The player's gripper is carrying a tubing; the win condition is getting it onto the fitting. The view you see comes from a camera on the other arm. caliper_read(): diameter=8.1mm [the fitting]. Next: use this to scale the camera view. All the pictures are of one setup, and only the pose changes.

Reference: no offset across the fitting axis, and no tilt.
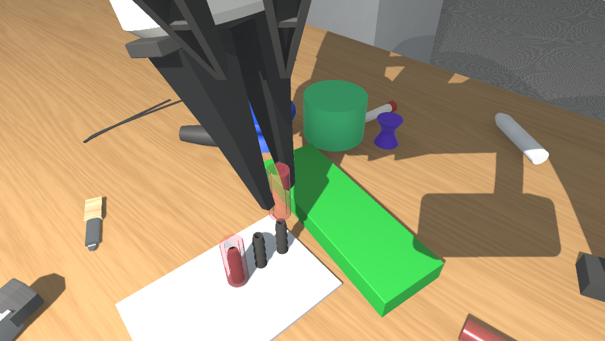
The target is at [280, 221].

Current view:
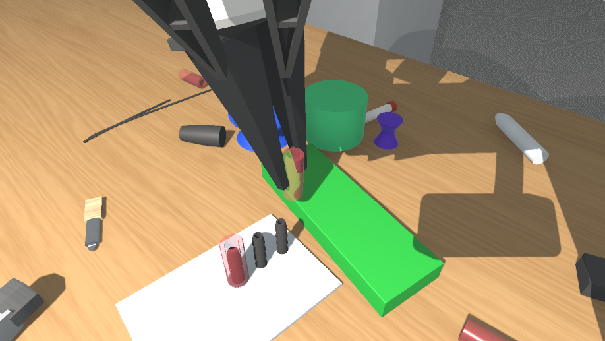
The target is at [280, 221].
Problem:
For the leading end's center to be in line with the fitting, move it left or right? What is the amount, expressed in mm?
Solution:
Left, 9.0 mm
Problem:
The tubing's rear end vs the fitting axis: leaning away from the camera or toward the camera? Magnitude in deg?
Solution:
Toward, 2 degrees
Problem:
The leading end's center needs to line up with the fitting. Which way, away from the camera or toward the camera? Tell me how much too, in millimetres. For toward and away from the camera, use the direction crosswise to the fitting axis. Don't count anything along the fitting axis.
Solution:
Toward, 24.9 mm
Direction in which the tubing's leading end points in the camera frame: [-0.05, 0.75, 0.66]
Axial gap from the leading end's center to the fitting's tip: 0.4 mm

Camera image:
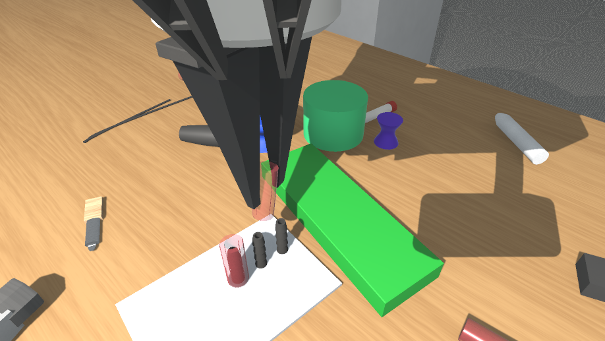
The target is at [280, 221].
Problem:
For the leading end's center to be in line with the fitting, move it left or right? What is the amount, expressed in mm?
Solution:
Right, 10.9 mm
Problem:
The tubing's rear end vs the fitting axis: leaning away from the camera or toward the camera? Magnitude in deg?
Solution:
Away, 9 degrees
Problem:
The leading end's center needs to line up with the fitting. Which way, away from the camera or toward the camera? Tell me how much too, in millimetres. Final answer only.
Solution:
Toward, 4.5 mm
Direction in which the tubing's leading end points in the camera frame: [-0.13, 0.86, 0.49]
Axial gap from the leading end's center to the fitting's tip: 3.7 mm

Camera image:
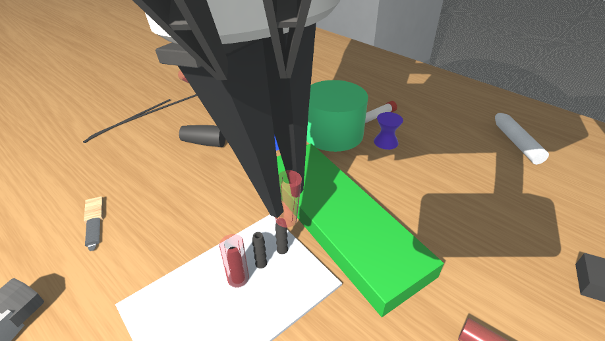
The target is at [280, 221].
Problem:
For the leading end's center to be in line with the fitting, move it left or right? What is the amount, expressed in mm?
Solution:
Left, 3.4 mm
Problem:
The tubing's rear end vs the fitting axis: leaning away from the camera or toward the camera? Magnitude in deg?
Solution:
Toward, 3 degrees
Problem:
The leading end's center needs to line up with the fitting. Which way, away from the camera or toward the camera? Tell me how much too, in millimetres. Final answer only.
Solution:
Away, 2.7 mm
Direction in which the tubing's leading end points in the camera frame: [-0.11, 0.74, 0.67]
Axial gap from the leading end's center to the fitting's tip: 5.5 mm

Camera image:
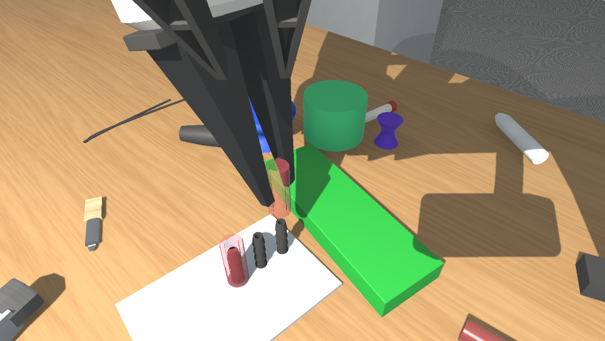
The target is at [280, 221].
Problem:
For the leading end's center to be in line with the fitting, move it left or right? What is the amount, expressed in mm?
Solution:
0.0 mm
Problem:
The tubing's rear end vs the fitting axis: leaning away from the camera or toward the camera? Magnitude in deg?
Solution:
0 degrees
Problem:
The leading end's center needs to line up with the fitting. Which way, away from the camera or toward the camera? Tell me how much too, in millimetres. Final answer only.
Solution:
0.0 mm
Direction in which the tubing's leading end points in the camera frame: [-0.01, 0.77, 0.64]
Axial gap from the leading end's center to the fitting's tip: 11.2 mm
